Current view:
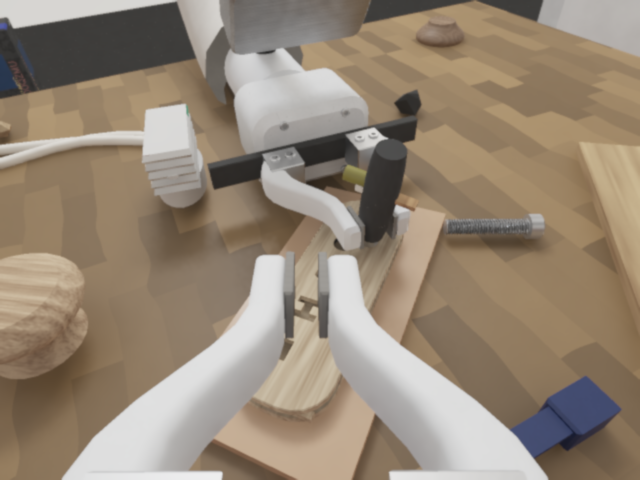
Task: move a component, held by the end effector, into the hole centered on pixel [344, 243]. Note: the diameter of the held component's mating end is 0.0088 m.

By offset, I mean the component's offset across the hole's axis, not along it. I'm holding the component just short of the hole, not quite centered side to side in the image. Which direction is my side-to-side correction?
Leftward.
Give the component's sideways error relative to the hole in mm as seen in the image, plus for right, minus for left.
+11.2 mm
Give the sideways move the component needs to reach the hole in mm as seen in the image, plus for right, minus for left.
-11.2 mm
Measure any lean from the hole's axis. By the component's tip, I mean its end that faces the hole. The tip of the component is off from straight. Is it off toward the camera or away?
away
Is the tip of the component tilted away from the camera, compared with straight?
Yes
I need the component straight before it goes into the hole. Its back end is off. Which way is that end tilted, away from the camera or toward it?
Toward the camera.
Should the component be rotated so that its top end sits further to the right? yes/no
no
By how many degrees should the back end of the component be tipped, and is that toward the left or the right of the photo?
6.1°, toward the left.
